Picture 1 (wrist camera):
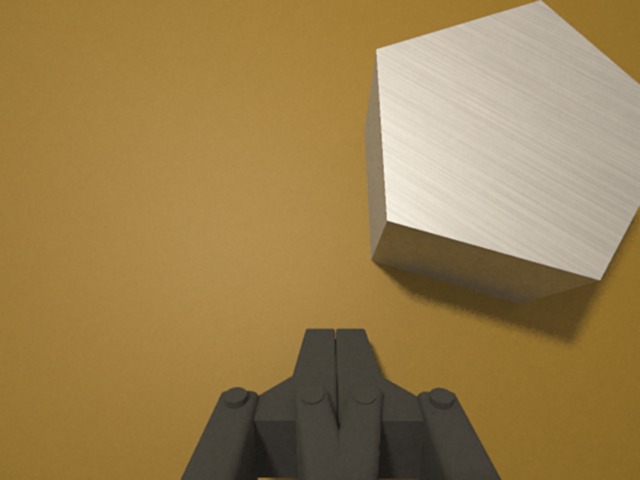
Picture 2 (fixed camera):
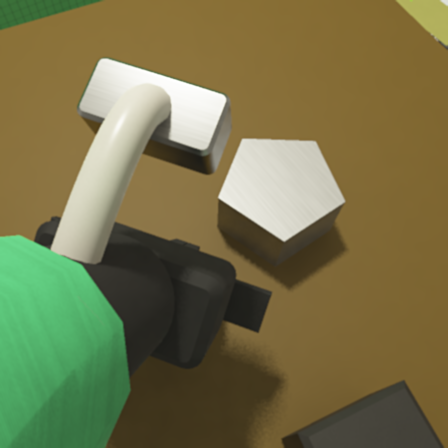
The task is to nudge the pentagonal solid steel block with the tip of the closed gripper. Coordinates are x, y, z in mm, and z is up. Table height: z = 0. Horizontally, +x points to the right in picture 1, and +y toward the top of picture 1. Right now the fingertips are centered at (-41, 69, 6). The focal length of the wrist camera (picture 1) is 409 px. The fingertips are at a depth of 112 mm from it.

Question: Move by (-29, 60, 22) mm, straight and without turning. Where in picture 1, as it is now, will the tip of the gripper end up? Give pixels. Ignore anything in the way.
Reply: (226, 116)

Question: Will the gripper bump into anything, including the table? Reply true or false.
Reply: false

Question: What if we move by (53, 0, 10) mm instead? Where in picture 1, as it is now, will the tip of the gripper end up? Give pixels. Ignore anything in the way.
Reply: (549, 350)

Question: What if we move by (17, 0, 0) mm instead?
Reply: (395, 351)

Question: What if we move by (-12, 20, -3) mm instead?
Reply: (295, 281)

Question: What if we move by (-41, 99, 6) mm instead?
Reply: (209, 41)

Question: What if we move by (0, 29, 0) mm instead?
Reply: (334, 248)
